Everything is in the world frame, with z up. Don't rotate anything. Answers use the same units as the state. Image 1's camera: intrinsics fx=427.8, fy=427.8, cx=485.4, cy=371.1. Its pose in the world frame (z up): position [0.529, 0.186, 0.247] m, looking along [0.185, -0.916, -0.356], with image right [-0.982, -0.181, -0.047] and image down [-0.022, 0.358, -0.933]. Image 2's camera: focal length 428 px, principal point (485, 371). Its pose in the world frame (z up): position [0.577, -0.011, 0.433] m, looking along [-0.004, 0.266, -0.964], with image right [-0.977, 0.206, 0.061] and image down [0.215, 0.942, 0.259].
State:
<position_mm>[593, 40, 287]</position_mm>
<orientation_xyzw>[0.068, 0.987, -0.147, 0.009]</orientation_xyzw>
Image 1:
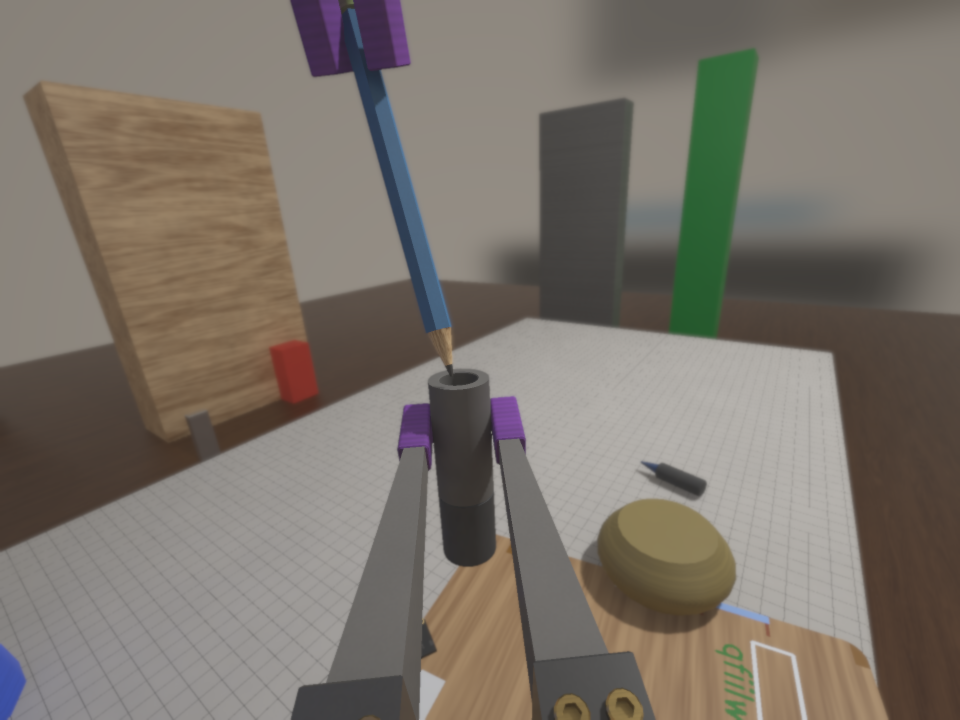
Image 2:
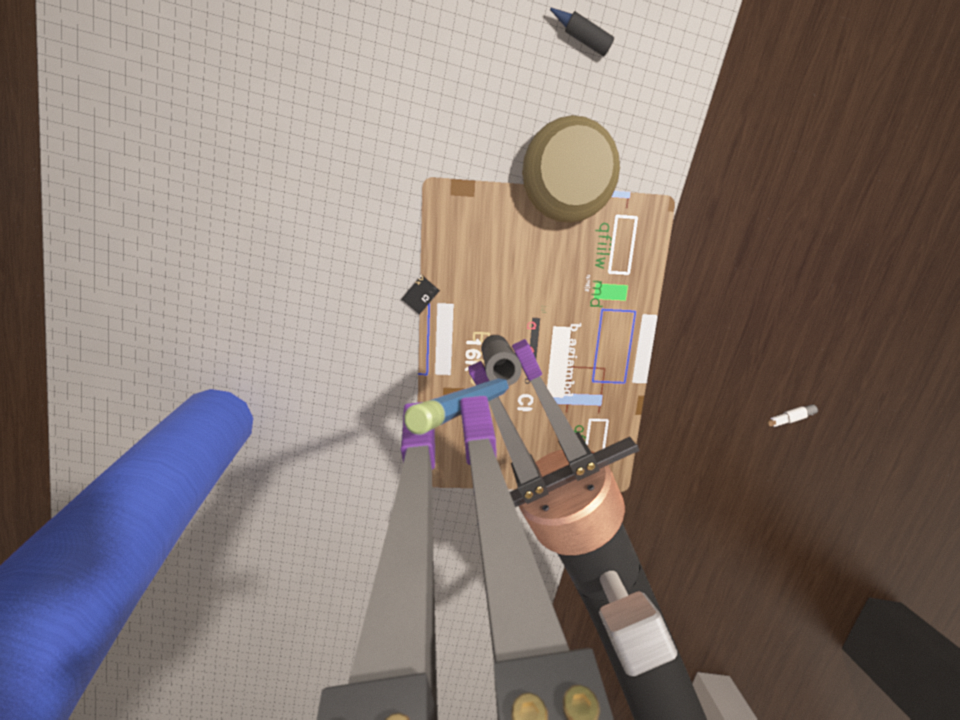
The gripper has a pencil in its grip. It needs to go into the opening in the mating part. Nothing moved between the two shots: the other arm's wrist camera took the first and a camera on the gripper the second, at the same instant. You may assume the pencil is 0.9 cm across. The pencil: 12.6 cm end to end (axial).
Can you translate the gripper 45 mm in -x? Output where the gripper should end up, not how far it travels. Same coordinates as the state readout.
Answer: [548, 40, 287]
